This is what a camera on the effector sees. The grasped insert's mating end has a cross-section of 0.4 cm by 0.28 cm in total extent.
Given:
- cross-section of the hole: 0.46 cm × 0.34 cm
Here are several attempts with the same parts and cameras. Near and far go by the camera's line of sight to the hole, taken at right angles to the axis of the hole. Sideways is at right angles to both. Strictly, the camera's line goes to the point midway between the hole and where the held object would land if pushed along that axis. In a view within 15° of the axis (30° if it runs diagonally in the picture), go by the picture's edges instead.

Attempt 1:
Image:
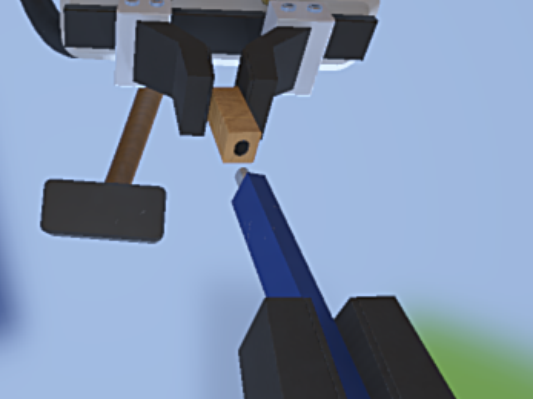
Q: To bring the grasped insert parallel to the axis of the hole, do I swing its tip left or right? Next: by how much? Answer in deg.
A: right, 1°

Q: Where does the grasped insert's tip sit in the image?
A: (241, 173)

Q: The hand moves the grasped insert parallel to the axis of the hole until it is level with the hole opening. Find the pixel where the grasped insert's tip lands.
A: (231, 150)

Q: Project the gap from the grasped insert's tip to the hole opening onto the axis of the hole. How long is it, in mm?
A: 9.7 mm

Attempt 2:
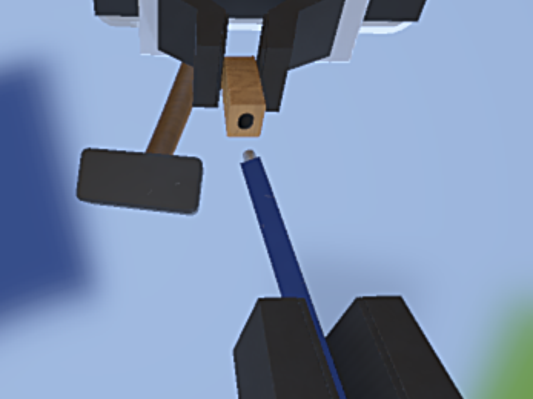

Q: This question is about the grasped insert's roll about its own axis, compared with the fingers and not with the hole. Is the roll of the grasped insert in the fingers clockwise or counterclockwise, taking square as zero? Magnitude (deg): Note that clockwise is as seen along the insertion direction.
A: counterclockwise, 28°

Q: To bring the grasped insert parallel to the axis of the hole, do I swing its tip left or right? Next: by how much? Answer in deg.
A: right, 7°

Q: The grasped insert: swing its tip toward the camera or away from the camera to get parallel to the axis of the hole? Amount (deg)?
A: away, 5°

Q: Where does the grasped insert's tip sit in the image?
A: (249, 155)

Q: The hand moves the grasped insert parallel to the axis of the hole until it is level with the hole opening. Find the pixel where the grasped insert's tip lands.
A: (244, 127)

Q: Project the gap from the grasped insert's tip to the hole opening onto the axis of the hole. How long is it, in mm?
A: 10.9 mm

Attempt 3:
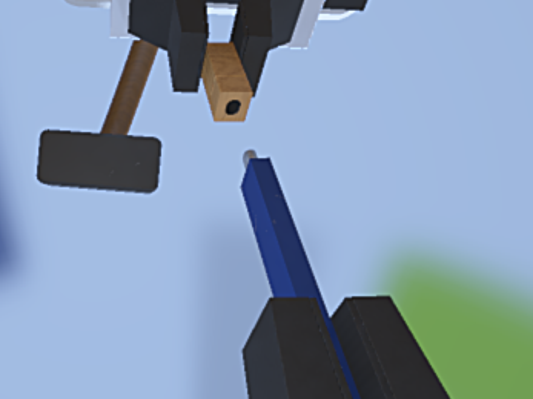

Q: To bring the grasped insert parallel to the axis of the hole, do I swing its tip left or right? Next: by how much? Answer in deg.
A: 0°

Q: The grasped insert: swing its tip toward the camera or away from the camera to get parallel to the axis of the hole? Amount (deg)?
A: 0°

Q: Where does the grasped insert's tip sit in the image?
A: (248, 155)

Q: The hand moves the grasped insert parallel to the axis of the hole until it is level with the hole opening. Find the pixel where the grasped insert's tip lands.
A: (232, 107)

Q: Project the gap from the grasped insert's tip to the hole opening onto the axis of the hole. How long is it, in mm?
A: 18.0 mm

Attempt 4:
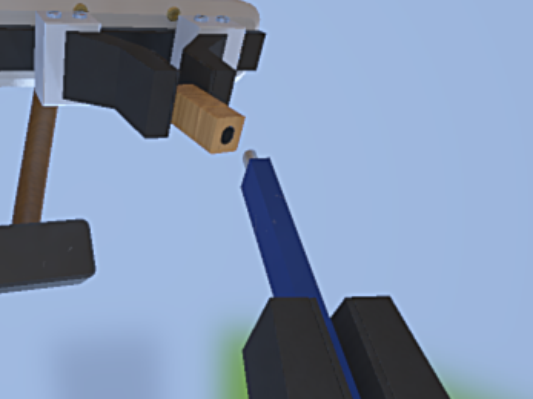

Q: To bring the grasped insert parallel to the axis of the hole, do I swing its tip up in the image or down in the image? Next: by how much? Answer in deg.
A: down, 24°

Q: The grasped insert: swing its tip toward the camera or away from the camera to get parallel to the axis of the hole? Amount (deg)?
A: toward, 9°

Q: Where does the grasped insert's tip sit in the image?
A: (248, 155)

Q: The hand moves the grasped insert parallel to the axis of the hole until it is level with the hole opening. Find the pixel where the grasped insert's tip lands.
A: (226, 139)

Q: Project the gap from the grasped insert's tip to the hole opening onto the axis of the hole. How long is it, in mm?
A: 8.7 mm

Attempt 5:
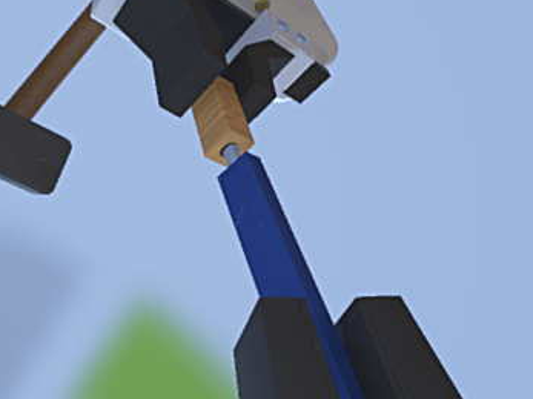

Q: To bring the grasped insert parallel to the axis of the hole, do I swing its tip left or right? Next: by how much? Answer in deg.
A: right, 2°

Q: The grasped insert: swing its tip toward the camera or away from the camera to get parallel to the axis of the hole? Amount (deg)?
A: away, 3°

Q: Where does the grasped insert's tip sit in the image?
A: (230, 149)

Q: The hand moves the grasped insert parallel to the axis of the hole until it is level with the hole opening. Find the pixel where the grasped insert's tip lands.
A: (227, 138)

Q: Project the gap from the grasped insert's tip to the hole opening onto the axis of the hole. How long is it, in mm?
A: 3.8 mm

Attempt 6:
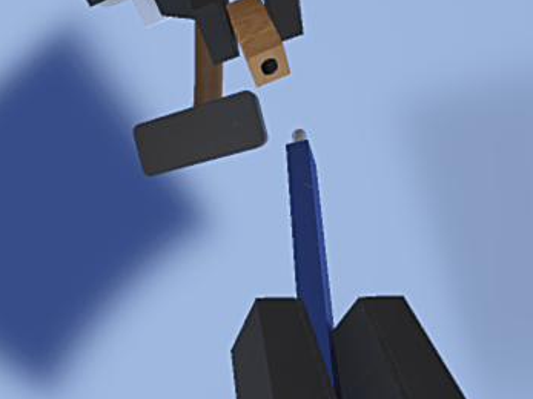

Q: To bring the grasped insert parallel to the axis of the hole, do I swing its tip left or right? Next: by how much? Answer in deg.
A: left, 13°

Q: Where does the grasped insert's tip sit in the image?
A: (299, 134)

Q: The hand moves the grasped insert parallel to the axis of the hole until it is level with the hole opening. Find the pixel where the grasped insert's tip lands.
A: (276, 81)

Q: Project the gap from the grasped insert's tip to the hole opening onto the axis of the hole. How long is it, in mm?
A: 18.3 mm

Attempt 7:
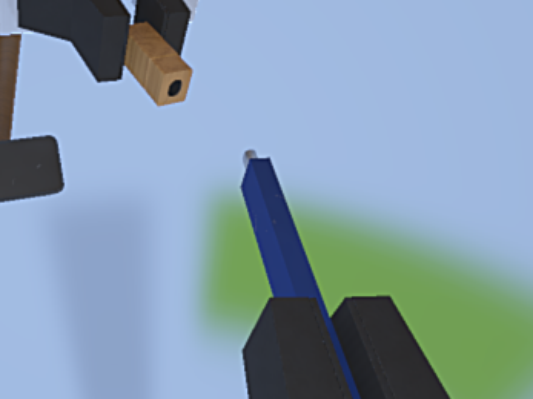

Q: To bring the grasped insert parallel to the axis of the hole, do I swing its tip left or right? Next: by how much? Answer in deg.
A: left, 16°

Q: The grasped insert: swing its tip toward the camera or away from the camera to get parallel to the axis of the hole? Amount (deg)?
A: toward, 16°

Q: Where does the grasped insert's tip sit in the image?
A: (248, 155)

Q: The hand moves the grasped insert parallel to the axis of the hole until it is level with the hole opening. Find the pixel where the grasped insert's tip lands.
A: (197, 98)

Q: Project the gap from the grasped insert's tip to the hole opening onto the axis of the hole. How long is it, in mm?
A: 22.6 mm

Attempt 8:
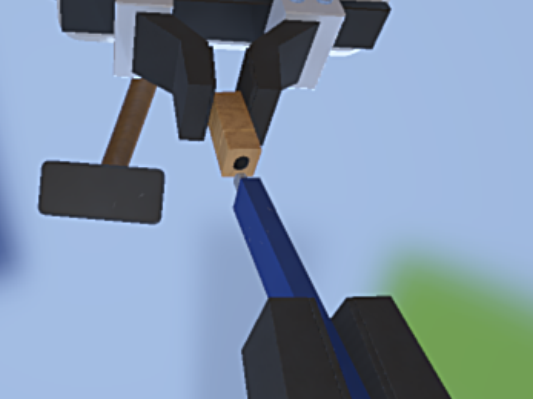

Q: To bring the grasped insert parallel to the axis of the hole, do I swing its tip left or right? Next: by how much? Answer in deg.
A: right, 4°

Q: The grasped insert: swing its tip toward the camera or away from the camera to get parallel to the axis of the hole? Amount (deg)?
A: toward, 8°

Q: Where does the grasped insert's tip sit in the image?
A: (239, 178)

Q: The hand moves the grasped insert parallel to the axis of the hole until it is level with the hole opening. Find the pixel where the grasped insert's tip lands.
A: (234, 163)

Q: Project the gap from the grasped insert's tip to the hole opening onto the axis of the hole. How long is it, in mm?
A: 5.4 mm
